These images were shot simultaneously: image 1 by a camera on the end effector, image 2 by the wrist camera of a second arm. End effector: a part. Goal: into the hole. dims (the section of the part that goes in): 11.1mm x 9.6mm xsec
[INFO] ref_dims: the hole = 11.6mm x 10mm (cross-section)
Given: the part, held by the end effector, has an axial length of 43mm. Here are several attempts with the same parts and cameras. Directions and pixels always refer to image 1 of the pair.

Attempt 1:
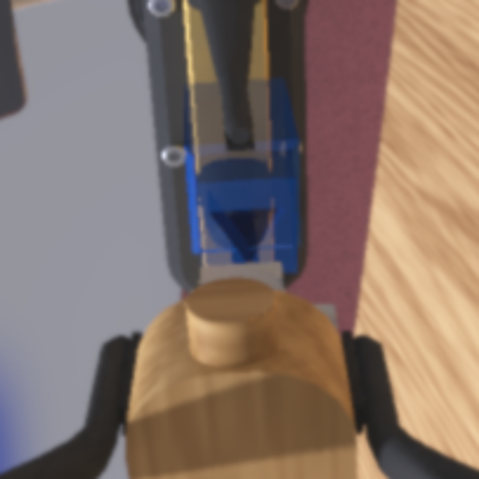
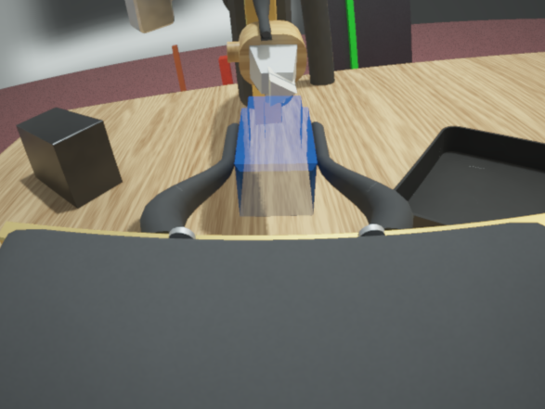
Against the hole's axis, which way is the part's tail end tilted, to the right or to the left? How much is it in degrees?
left, 2 degrees
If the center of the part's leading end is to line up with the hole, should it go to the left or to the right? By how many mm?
right, 1.6 mm
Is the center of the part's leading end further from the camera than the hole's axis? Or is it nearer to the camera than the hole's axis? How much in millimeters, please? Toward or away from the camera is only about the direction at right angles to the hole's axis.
further, 1.5 mm
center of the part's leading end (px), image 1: [242, 283]
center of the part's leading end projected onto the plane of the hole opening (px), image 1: [238, 238]
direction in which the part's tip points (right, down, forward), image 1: [0.01, -0.56, 0.83]

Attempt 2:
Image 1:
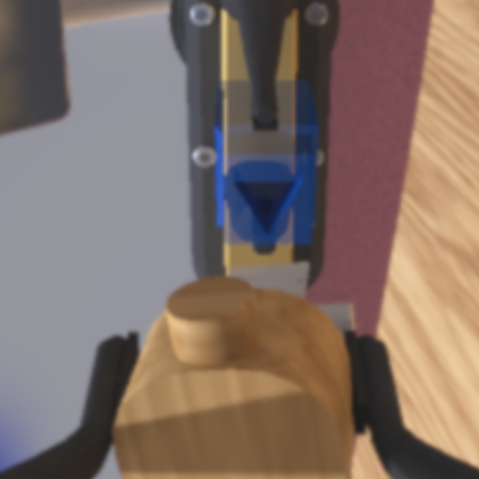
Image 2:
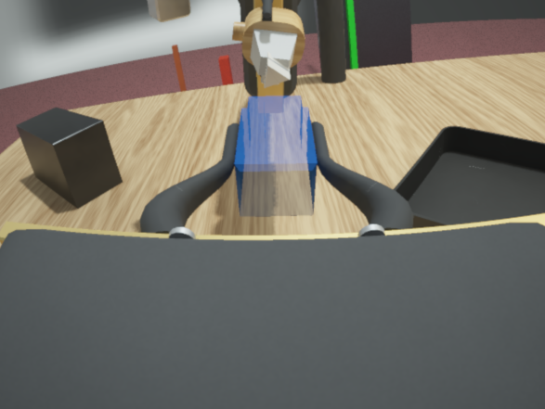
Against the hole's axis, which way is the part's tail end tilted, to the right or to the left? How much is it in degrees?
left, 7 degrees
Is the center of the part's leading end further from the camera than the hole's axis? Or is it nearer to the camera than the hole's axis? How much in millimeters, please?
nearer, 0.1 mm
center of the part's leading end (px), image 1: [273, 283]
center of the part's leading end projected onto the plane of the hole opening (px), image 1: [268, 199]
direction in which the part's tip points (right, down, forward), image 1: [0.14, -0.55, 0.82]

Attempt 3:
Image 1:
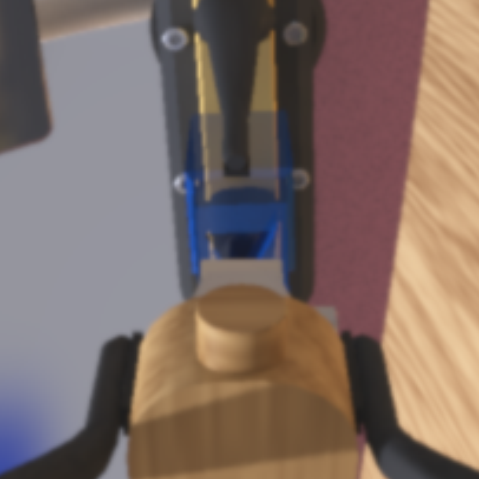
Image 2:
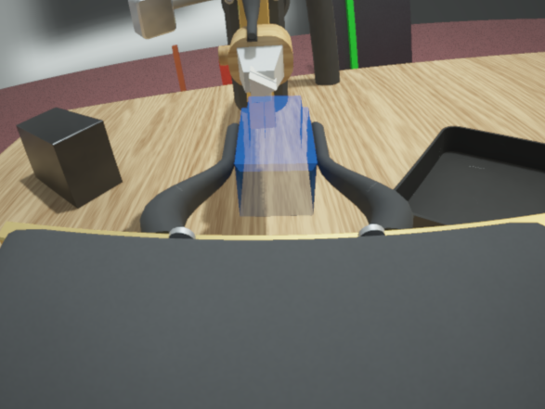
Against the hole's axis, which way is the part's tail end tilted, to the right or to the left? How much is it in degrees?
0 degrees
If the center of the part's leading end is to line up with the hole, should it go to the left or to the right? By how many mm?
0.0 mm
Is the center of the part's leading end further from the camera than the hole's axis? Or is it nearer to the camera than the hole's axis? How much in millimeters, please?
nearer, 5.7 mm
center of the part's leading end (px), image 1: [241, 278]
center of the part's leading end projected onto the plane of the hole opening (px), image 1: [241, 219]
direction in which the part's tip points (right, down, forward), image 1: [0.01, -0.58, 0.81]

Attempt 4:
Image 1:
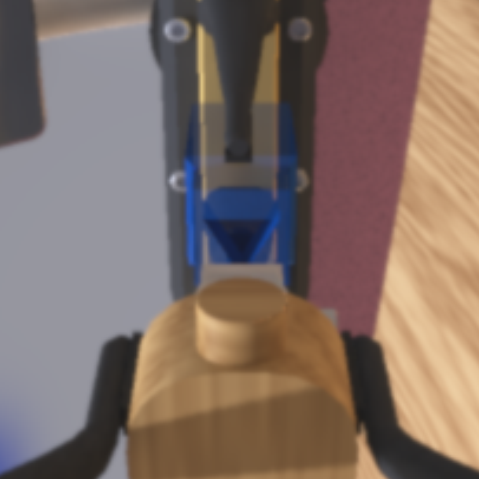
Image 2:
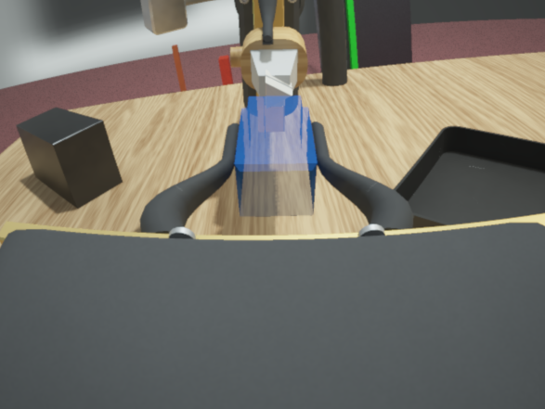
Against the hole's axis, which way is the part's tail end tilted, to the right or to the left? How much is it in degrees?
0 degrees
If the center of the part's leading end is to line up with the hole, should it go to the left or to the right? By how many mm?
0.0 mm
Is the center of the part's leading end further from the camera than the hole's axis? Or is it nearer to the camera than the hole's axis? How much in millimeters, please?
0.0 mm
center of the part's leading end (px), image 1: [241, 283]
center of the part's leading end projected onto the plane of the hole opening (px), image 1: [241, 239]
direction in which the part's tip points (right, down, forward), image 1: [0.01, -0.56, 0.83]

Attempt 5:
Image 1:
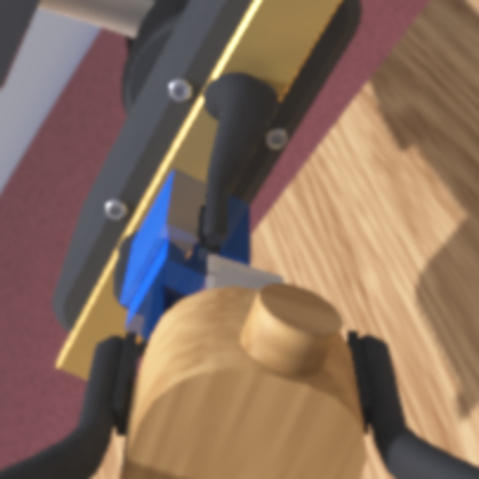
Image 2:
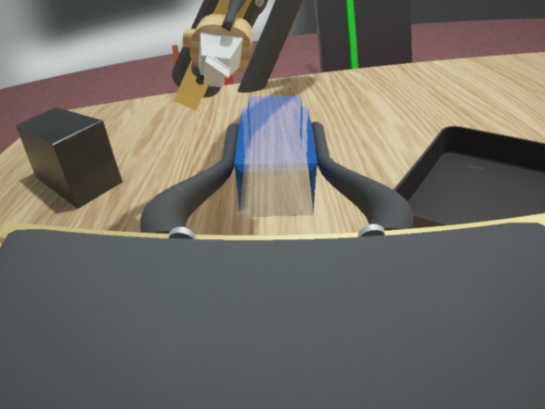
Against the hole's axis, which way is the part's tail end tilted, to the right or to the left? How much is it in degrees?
0 degrees
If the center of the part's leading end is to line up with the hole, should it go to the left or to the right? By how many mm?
left, 8.7 mm
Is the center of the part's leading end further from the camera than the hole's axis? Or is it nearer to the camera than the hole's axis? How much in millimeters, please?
nearer, 22.9 mm
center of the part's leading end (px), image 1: [239, 283]
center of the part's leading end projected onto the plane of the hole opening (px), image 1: [239, 197]
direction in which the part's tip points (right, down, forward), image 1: [0.01, -0.56, 0.83]

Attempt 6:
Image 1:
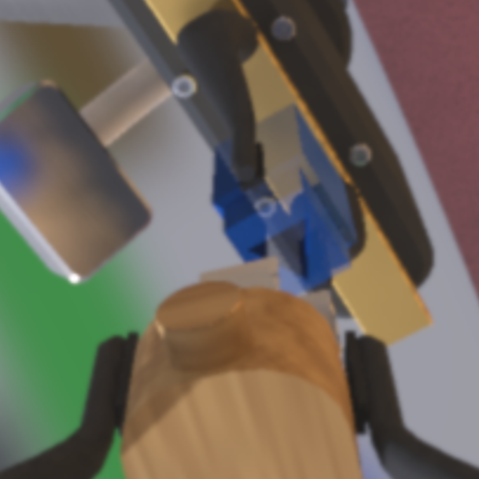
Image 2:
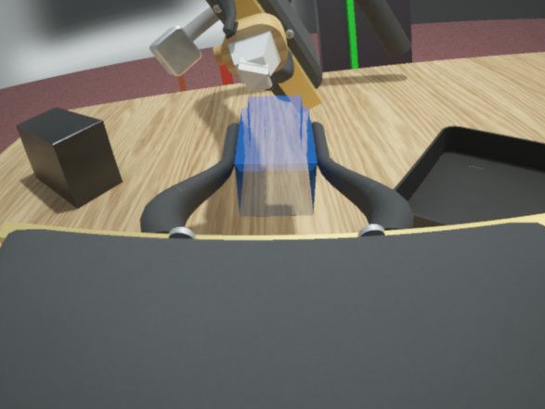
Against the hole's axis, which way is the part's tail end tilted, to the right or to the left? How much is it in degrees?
0 degrees
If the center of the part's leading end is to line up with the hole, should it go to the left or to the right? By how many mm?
right, 6.9 mm
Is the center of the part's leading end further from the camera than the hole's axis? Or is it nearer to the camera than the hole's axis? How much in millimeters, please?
nearer, 5.9 mm
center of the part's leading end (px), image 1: [244, 283]
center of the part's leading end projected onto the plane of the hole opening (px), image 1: [243, 218]
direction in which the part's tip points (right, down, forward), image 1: [0.01, -0.56, 0.83]
